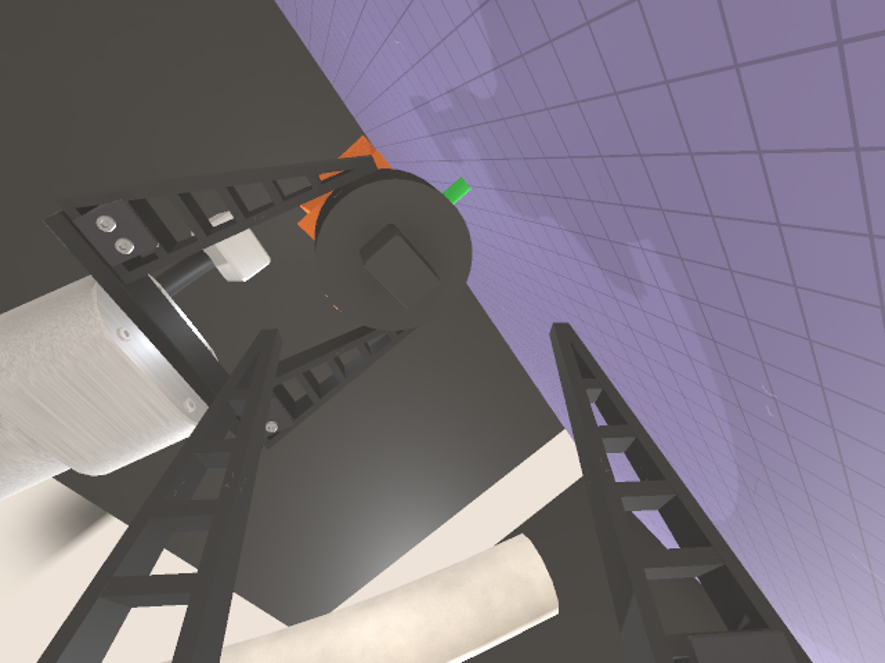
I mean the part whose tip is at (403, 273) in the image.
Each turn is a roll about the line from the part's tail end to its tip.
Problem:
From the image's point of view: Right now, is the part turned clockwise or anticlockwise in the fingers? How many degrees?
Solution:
Anticlockwise, 18°
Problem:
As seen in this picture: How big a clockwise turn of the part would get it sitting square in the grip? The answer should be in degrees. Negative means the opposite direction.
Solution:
+18
